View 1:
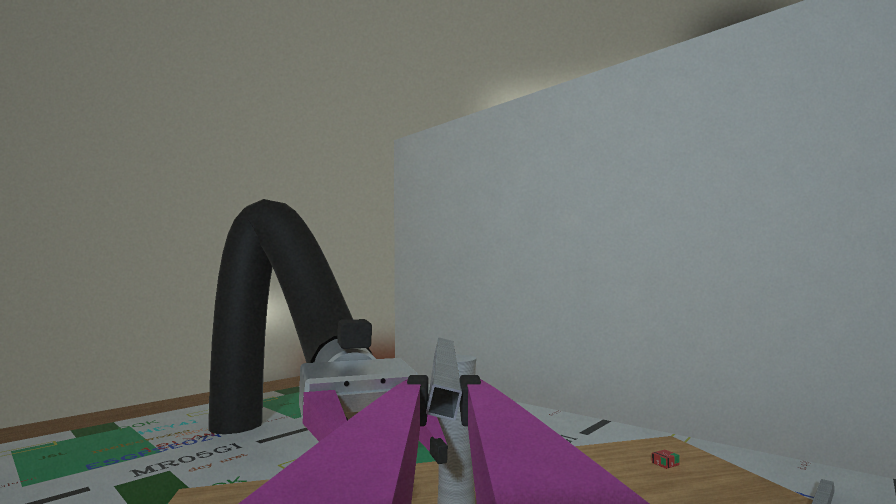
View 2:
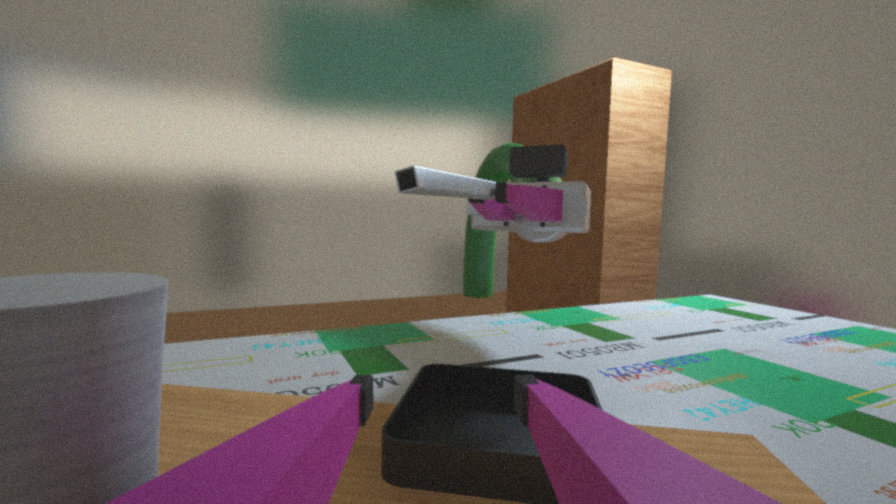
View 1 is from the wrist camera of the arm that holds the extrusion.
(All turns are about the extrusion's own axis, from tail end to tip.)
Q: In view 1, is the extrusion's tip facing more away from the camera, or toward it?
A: away
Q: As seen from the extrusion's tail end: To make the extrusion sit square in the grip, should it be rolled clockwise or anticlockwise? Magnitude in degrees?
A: 13° anticlockwise
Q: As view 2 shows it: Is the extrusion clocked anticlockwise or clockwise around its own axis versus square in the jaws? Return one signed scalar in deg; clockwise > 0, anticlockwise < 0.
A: -13
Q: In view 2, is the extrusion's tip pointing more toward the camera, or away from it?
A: toward
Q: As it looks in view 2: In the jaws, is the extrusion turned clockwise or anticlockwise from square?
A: anticlockwise
